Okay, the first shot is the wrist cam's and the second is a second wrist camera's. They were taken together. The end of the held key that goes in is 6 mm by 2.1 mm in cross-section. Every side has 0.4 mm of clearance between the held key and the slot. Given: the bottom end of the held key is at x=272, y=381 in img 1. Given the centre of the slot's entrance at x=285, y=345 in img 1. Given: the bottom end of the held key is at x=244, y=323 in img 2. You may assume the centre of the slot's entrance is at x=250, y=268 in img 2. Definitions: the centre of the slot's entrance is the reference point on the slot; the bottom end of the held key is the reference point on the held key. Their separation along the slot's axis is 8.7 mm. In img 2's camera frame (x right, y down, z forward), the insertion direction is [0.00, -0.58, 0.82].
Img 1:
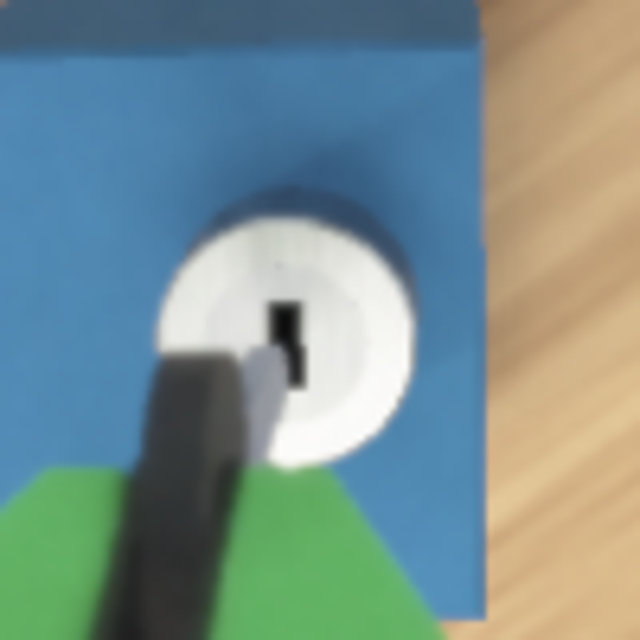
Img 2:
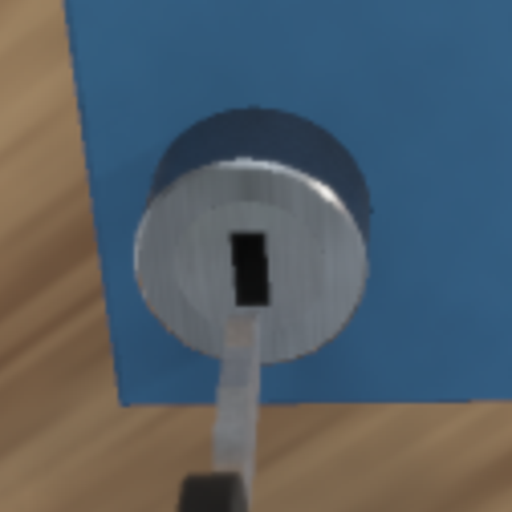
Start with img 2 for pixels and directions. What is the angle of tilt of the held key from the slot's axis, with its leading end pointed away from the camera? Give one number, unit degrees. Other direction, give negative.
-4
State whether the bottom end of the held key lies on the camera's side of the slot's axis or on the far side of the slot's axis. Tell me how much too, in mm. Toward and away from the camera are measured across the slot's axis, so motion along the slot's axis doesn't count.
camera's side, 0.1 mm
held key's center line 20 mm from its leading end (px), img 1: x=233, y=460
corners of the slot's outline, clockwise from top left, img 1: x=264, y=299, x=304, y=299, x=307, y=389, x=268, y=390
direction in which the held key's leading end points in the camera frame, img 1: [0.03, -0.20, 0.98]
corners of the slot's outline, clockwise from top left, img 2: x=229, y=231, x=265, y=231, x=271, y=305, x=236, y=305
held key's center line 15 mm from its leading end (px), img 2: x=234, y=444
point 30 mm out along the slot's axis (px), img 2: x=213, y=485
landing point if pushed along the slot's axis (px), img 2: x=254, y=268
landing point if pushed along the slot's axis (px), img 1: x=282, y=345
